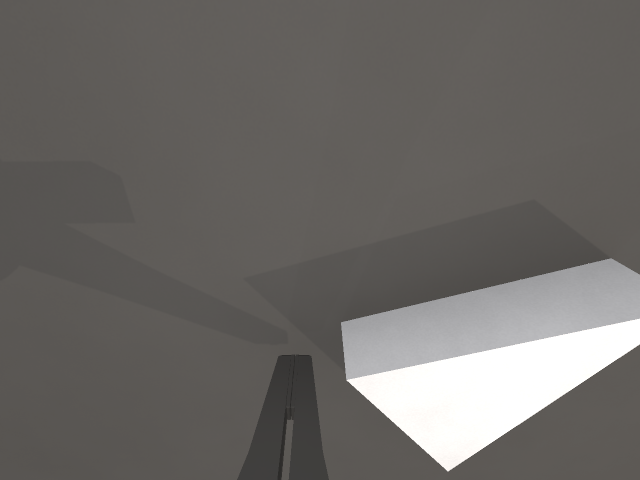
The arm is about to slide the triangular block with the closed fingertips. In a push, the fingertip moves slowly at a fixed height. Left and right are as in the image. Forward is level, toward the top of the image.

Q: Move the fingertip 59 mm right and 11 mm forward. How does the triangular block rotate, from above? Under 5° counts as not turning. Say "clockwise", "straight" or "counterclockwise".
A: clockwise

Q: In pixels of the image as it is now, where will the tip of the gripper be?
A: [443, 340]

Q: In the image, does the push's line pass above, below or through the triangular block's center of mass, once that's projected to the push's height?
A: Above it

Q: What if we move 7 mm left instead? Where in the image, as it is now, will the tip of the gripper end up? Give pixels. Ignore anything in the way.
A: [277, 360]

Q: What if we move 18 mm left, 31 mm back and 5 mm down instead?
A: [261, 398]

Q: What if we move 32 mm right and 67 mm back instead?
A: [363, 450]

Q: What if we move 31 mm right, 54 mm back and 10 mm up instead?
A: [365, 460]

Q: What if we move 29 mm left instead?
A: [224, 360]
